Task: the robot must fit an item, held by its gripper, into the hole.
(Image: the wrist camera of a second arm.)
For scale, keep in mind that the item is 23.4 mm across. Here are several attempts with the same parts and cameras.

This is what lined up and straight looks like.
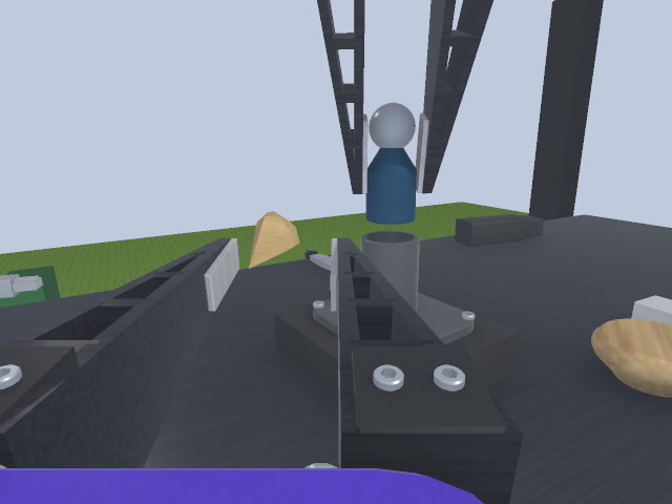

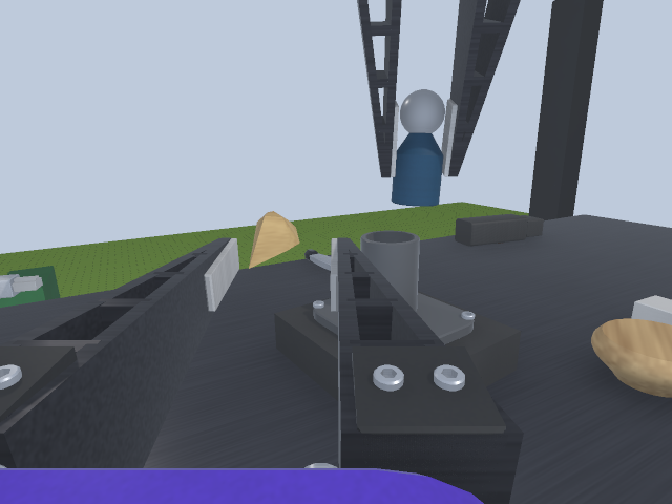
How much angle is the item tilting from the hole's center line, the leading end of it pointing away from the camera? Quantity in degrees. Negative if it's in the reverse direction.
-1
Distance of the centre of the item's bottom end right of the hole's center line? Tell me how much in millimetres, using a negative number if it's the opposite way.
11.6
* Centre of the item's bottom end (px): [414, 203]
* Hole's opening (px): [390, 236]
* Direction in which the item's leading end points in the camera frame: [-0.03, 0.97, 0.26]

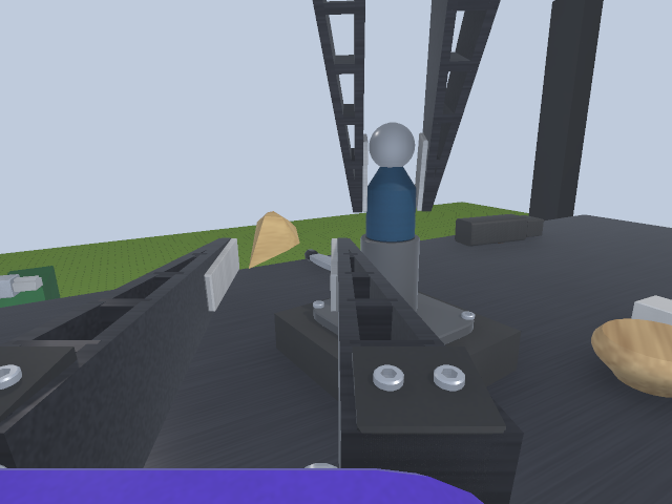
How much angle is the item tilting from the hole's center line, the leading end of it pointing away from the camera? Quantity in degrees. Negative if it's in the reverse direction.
0
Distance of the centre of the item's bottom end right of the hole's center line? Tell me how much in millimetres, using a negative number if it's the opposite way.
0.1
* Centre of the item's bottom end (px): [390, 236]
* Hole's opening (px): [390, 236]
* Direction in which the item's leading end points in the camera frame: [0.02, 0.96, 0.27]
